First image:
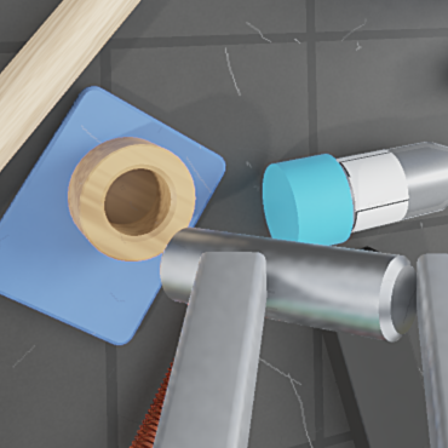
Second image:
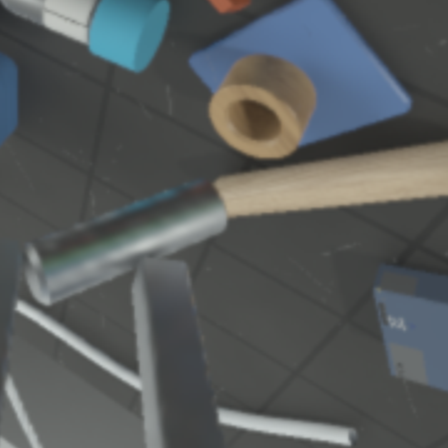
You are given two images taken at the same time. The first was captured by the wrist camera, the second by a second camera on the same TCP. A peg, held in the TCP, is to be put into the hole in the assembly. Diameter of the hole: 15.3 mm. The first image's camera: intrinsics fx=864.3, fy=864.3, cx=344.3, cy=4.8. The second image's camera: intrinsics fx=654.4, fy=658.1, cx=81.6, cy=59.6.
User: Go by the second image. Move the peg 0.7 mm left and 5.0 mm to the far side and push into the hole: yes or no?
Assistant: No. Tilt the peg's rear end 33 degrees right, pivoting on its tip. Then make that move, and push it straight in.
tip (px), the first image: [179, 262]
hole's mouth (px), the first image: [139, 203]
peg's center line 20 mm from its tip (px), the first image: [265, 276]
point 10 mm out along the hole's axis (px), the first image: [150, 211]
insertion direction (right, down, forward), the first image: [-0.45, 0.02, 0.89]
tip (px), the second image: [213, 203]
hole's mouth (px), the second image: [253, 123]
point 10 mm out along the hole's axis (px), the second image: [240, 146]
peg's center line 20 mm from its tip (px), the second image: [142, 231]
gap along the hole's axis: 34.6 mm
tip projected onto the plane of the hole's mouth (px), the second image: [261, 113]
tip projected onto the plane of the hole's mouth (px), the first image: [135, 225]
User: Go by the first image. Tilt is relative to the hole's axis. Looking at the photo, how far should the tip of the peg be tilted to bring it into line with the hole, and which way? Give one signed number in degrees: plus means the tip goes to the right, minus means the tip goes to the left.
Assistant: 33°
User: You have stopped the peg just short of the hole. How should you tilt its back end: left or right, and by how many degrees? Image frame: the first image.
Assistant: Left, 33°
